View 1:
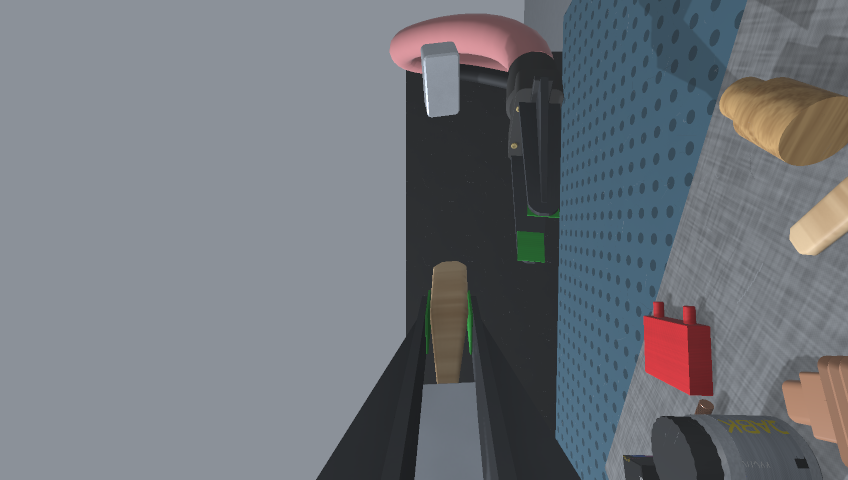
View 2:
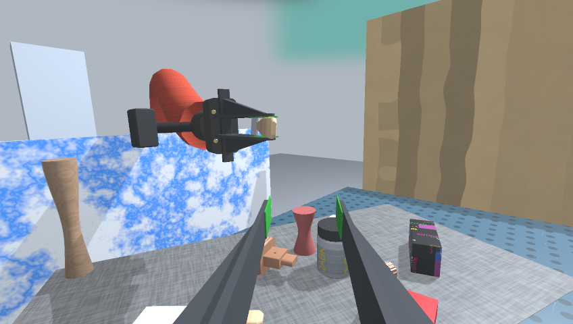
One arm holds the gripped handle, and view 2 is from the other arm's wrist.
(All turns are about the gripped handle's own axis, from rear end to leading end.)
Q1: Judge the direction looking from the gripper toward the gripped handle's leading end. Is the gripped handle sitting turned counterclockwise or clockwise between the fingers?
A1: counterclockwise
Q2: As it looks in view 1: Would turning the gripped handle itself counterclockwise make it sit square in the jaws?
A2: no
